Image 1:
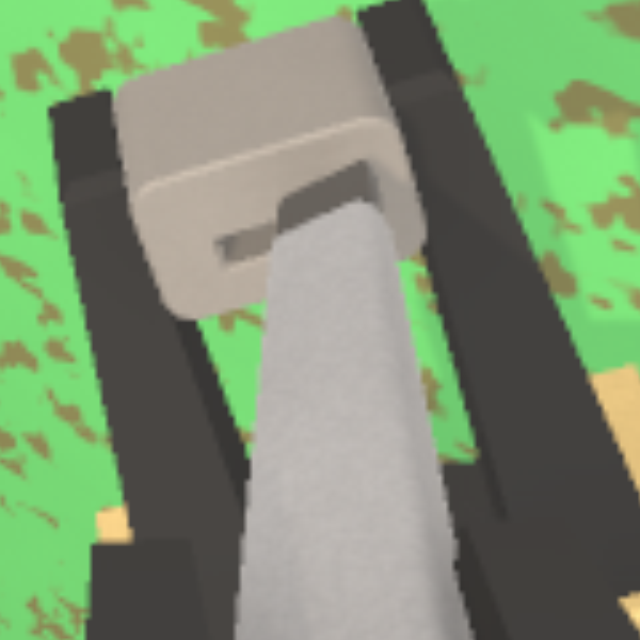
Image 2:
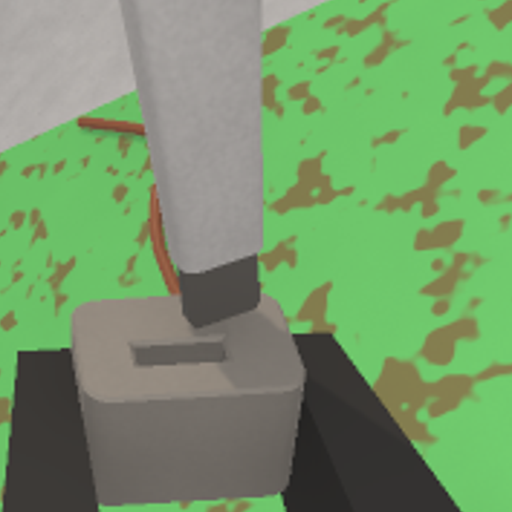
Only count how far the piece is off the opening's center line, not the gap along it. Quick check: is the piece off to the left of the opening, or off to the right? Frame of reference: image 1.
It's off to the right.
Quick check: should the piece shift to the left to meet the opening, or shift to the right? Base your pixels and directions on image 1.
It should shift to the left.
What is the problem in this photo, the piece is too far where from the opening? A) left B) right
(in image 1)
B
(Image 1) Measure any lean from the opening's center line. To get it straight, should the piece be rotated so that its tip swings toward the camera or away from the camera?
Toward the camera
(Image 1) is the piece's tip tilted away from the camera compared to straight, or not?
yes
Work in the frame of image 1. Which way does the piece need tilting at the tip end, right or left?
Left
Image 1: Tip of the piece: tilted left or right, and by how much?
Right by 8°
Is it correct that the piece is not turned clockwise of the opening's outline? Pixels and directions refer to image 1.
Yes
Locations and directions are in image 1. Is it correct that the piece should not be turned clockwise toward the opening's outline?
No
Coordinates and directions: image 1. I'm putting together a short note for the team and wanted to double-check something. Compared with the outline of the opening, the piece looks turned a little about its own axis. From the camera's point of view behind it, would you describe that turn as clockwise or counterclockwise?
Counterclockwise
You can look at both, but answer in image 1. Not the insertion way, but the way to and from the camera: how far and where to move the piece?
4 mm farther from the camera
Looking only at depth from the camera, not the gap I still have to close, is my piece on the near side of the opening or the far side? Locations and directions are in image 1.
It's on the near side.
